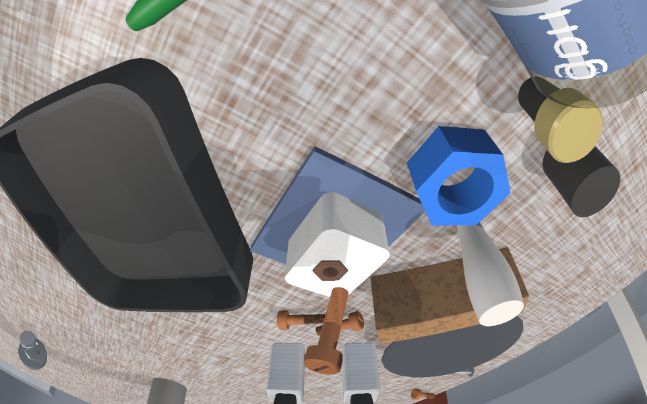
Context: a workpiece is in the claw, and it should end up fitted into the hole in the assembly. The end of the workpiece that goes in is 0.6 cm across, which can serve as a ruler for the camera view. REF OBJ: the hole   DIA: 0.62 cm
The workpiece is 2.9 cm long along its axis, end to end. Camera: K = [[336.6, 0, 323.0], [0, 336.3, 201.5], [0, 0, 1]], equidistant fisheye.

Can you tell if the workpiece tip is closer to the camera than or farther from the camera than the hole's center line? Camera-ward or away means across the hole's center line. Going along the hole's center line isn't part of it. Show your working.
Tip at (340, 291), hole at (330, 272)
Gap along the axis ≈ 12.4 mm
Pushed straight in, it lands at (339, 263)
Its miss has a component of 8.6 px closer to the camera
Scale that way ≈ 1.64 px/mm
Offset = 8.6 / 1.64 = 5.2 mm
=> Closer
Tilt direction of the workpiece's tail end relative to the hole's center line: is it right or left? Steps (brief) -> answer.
Tip at (340, 291)
20 mm back along its center line: (327, 343)
If it were straight, that would be at (342, 344)
The difference has a component of 14.6 px left
At about 3.25 px/mm, that's 14.6 / 3.25 = 4.5 mm
Its tail end leans asin(4.5 / 20) = 13° that way, so its tip points right
=> Left
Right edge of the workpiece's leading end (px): (348, 292)
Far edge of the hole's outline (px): (330, 277)
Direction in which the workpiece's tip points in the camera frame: [0.22, -0.65, 0.72]
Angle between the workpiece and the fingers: 15°
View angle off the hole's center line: 53°
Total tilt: 13°
